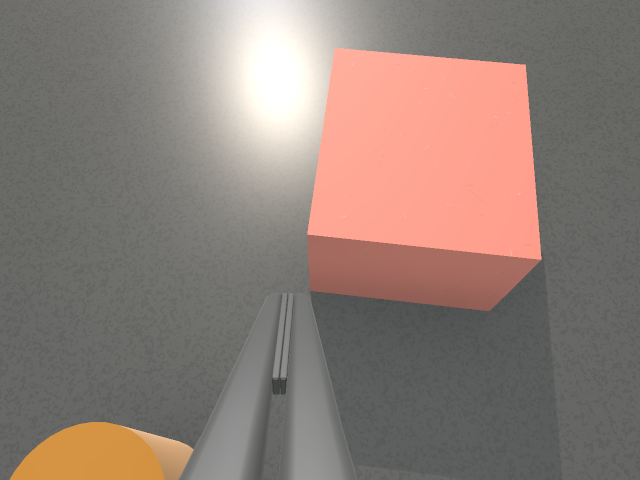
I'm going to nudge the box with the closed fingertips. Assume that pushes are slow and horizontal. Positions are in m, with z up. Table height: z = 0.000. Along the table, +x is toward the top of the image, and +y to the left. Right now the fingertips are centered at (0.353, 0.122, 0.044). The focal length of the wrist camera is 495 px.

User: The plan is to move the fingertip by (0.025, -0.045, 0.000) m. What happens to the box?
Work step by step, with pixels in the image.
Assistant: The push goes from (288, 299) to (424, 228).
In the image, it goes mostly right.
The center of mass is at (413, 182). Projected to the push's height, it's at (422, 155).
The push's line passes below the center of mass.
Pushing right, below the center of mass, turns it counterclockwise.
Answer: It slides, and turns counterclockwise by about 10° (seen from above).

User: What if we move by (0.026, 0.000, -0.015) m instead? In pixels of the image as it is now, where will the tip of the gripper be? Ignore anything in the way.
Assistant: (292, 246)

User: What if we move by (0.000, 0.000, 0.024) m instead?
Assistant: (283, 271)

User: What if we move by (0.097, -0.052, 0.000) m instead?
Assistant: (424, 69)
